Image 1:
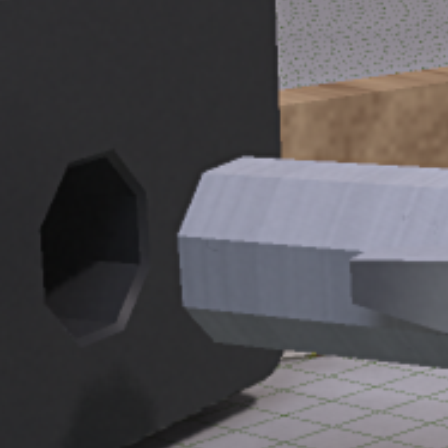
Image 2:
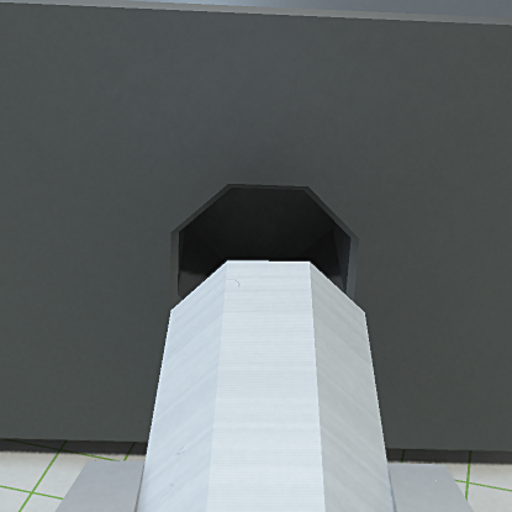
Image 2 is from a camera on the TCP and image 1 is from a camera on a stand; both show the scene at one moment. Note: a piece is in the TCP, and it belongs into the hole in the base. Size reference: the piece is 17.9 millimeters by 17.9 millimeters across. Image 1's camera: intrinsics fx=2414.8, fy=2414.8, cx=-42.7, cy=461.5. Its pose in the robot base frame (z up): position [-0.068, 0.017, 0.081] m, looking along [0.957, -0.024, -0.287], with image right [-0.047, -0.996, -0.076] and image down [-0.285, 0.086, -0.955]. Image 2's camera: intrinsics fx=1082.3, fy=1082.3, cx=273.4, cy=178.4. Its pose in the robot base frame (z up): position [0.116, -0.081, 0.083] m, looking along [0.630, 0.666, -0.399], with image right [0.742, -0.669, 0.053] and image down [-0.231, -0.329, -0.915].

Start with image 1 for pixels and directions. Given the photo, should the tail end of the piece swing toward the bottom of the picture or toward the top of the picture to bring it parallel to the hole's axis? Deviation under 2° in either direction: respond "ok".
ok
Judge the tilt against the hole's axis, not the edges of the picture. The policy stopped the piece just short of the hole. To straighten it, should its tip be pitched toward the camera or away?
Its tip should be pitched toward the camera.
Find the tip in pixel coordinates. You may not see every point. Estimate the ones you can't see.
[229, 249]
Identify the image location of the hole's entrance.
[96, 248]
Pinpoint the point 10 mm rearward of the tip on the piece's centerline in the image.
[312, 256]
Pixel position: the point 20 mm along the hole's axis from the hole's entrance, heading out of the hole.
[257, 261]
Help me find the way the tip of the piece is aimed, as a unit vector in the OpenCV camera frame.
[-0.77, -0.13, 0.62]
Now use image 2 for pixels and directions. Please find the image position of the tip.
[267, 345]
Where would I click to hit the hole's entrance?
[263, 269]
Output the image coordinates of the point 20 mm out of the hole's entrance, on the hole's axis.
[268, 374]
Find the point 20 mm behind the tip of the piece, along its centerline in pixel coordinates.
[266, 486]
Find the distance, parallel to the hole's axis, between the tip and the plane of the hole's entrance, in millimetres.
16.7 mm
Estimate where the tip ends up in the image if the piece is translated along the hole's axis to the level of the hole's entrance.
[264, 261]
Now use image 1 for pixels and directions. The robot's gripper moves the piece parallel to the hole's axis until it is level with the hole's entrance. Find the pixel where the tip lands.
[96, 239]
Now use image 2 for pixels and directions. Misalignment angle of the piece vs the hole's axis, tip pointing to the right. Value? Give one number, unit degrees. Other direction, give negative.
1.7
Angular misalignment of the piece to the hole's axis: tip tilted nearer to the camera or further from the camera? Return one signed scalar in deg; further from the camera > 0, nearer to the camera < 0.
0.1
